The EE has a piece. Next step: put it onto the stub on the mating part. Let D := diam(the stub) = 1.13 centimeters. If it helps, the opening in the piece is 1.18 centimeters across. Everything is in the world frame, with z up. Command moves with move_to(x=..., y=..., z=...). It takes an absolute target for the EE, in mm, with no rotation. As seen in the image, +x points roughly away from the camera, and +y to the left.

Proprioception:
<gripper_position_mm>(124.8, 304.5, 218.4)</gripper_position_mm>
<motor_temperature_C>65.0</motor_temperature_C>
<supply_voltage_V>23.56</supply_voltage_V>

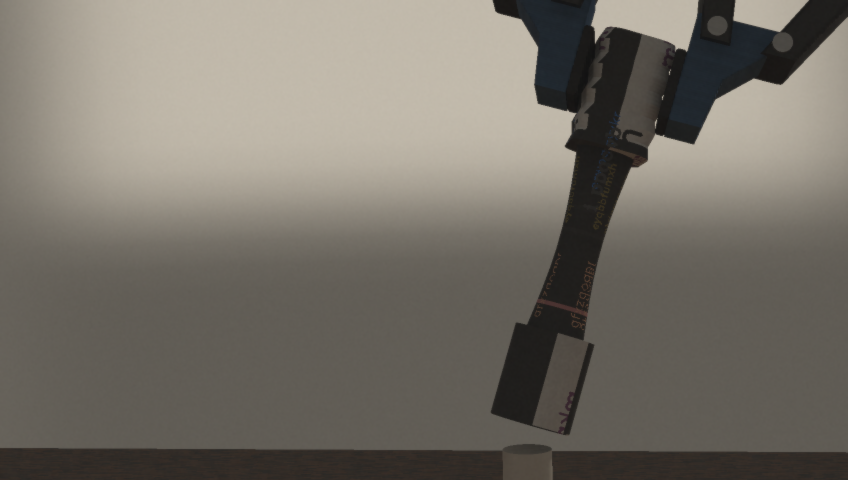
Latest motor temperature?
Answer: 65.0 C
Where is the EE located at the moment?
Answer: (124.8, 304.5, 218.4)
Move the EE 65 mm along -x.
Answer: move_to(x=59.8, y=304.5, z=218.4)
